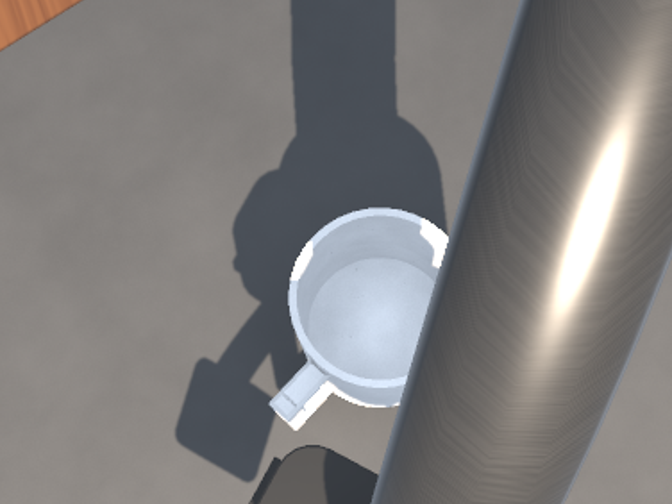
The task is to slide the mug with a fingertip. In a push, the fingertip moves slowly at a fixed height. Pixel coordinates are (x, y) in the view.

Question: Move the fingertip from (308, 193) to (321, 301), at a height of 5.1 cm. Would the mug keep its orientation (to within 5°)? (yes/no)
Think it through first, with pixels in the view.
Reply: In the view, it goes mostly down.
The center of mass is at (372, 325). Projected to the push's height, it's at (371, 320).
The push's line passes left of the center of mass.
Pushing down, left of the center of mass, turns it counterclockwise.
Answer: no
